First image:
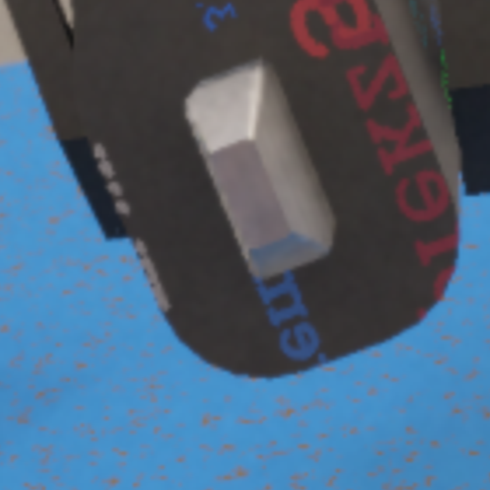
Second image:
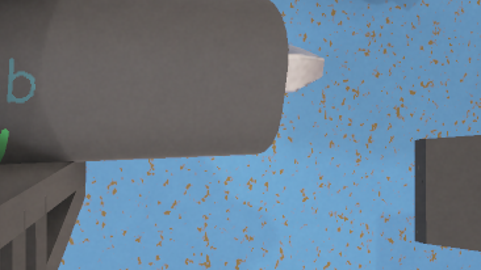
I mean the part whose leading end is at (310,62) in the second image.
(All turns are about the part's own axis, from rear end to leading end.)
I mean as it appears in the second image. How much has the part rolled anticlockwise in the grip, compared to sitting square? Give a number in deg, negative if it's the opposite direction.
-14

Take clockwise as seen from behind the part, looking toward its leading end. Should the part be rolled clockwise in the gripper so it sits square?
No

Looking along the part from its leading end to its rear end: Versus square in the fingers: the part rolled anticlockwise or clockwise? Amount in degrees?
14° anticlockwise

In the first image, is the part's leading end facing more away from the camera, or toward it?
Toward

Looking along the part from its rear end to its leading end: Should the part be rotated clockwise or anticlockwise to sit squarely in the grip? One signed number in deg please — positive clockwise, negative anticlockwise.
-14
